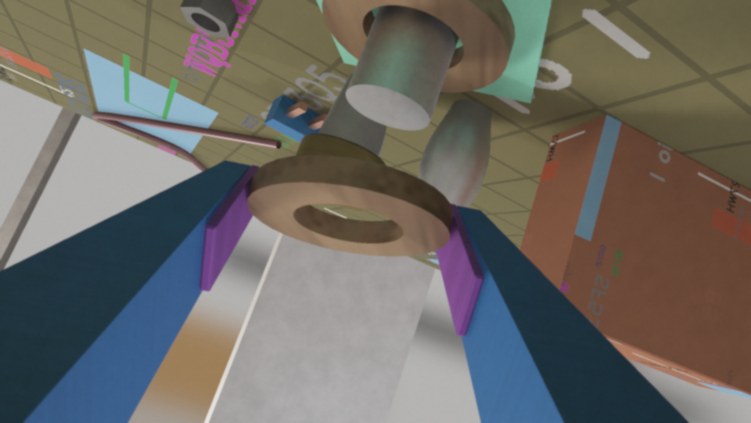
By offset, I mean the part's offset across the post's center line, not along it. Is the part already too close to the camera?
No
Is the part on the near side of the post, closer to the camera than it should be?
No
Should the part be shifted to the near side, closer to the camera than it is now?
Yes
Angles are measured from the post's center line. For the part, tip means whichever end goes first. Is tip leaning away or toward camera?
away
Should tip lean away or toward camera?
toward
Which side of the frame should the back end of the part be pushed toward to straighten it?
Left
